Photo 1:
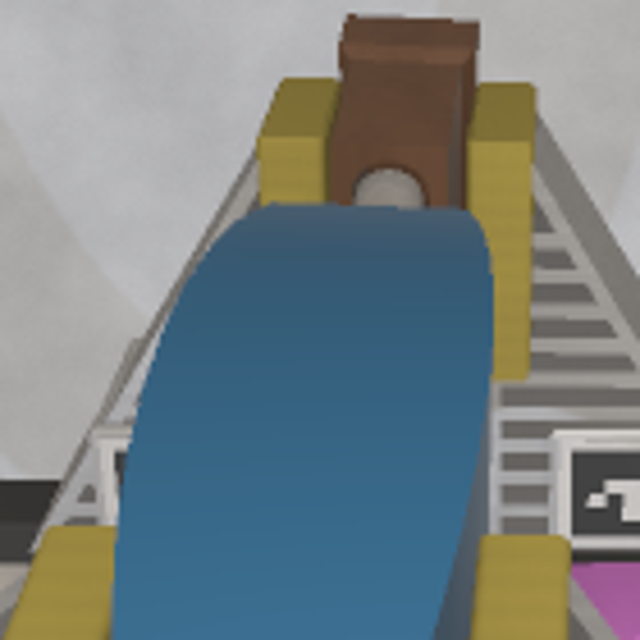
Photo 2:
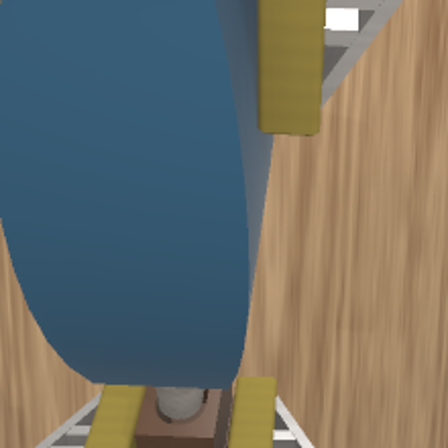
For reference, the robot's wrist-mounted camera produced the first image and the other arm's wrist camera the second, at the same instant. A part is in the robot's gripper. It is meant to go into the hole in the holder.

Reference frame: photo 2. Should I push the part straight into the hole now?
Yes. It's lined up and straight, so guide it straight in.
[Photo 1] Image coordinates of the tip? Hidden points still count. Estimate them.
(390, 226)
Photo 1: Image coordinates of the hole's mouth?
(390, 226)
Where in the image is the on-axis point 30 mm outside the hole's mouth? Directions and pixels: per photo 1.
(354, 418)
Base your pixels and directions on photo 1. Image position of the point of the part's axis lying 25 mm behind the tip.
(360, 382)
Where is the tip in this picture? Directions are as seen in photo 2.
(185, 381)
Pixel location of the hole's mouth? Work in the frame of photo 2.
(185, 382)
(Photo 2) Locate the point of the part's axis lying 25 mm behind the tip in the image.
(174, 268)
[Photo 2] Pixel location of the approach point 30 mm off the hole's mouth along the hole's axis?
(172, 243)
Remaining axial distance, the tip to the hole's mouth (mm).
0.2 mm
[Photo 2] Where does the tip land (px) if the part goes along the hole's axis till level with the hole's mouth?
(185, 382)
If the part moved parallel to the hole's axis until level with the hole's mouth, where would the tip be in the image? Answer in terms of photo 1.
(390, 226)
